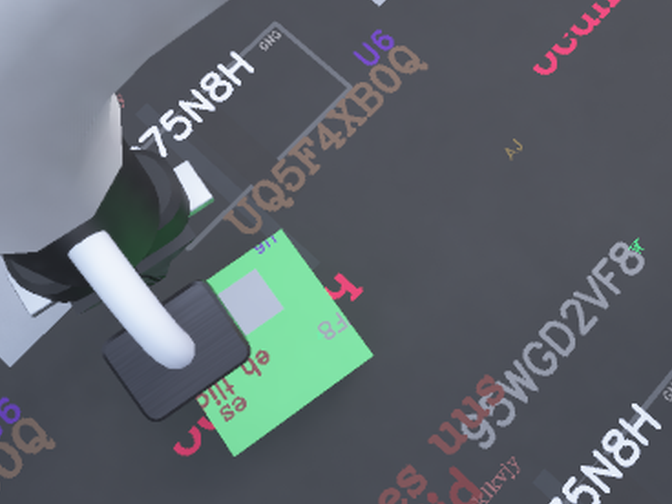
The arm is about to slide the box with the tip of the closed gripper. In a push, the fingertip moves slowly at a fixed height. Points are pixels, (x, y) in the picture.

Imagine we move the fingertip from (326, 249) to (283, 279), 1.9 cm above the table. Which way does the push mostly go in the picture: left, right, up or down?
left

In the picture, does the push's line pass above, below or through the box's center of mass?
Above it

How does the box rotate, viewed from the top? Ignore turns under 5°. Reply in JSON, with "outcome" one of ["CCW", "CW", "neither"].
{"outcome": "CCW"}
